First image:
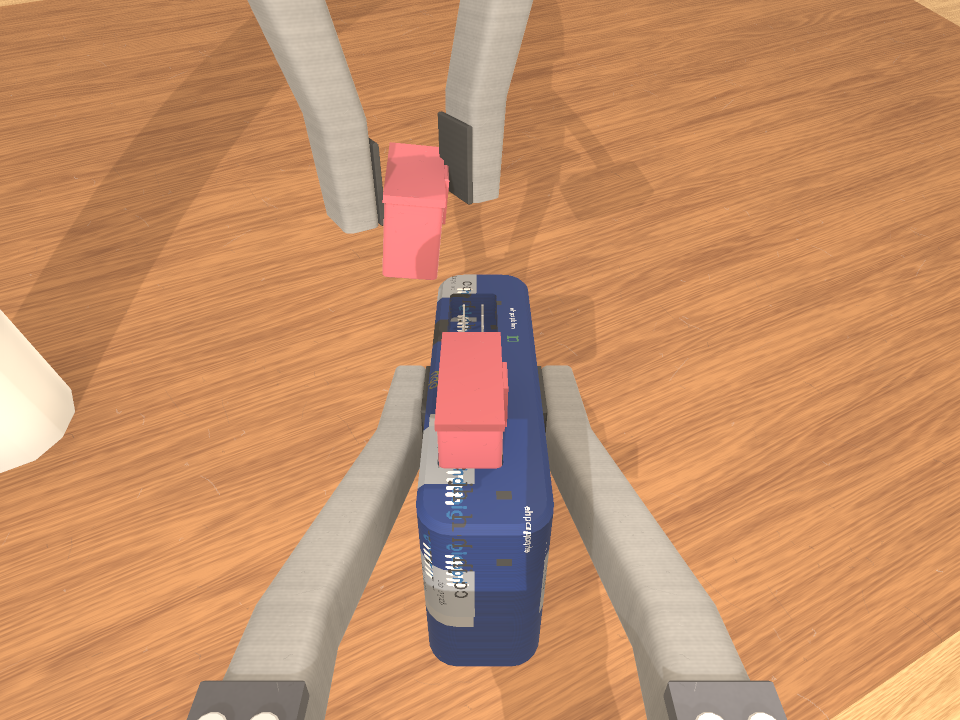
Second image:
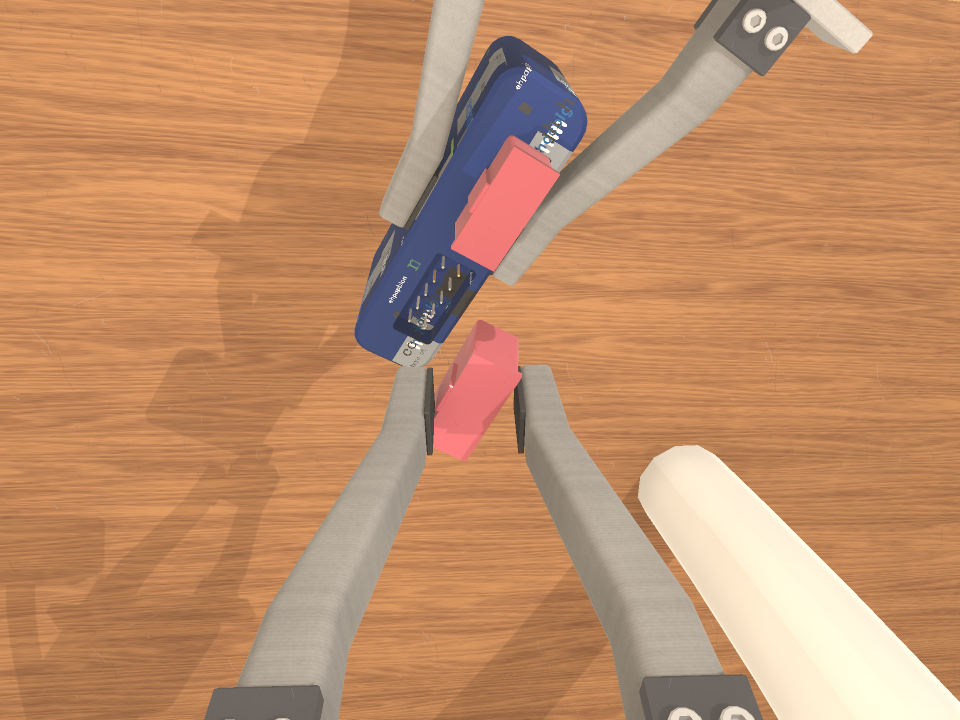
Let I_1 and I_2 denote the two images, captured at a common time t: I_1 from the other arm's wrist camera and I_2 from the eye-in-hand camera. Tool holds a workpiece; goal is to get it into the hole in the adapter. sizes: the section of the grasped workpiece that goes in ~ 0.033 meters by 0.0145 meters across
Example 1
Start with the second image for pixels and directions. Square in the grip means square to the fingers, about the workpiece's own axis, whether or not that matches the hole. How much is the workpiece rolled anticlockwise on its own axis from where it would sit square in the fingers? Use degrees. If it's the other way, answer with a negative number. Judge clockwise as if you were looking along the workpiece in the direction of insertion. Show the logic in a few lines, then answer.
Across its leading end, its midline runs from (454, 358) to (495, 378)
Square in the fingers, that would run from (452, 367) to (497, 369)
So it's rolled about 28° clockwise
Answer: -28
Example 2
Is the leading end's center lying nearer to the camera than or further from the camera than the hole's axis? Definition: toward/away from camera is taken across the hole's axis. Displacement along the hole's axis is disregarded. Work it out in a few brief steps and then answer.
The second image: leading end at (475, 368), hole at (433, 301)
The first image: leading end at (411, 248), hole at (472, 322)
Let g be the gap along the axis, d the offset away from the second image's camera, and s the offset to the right in the second image
s ≈ 14.1 mm
In the second image it looks 20.1 mm out along the axis: 0.5 g + 0.86 d - 0.06 s = 20.1
In the first image it looks 21.1 mm out along the axis: 0.83 g + 0.49 d - 0.26 s = 21.1
Solving: g = 23.5 mm, d = 10.7 mm
Answer: further
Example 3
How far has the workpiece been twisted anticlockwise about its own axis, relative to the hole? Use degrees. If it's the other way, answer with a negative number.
+4
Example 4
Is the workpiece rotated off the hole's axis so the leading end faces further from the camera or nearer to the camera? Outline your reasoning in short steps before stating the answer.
If it were straight, the workpiece would be seen about 36° from end-on
It's seen about 31° from end-on
Its tail end leans 36 - 31 = 5° nearer to the camera, so its leading end points further from the camera
Answer: further
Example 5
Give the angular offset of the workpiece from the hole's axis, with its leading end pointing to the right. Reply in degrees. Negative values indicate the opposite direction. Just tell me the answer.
+5
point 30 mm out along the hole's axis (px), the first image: (472, 231)
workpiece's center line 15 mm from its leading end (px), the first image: (413, 198)
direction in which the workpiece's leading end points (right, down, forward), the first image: [-0.12, 0.77, 0.63]
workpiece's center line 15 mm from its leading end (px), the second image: (471, 394)
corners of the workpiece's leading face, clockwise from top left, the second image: (478, 317), (520, 338), (471, 414), (432, 396)
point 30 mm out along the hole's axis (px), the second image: (429, 352)
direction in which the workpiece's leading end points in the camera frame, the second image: [0.06, -0.50, 0.86]
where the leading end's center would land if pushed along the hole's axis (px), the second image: (473, 328)
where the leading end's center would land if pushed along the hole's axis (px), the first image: (416, 317)
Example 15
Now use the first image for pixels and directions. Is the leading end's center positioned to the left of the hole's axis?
yes
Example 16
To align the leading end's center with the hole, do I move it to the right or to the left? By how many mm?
17.2 mm right
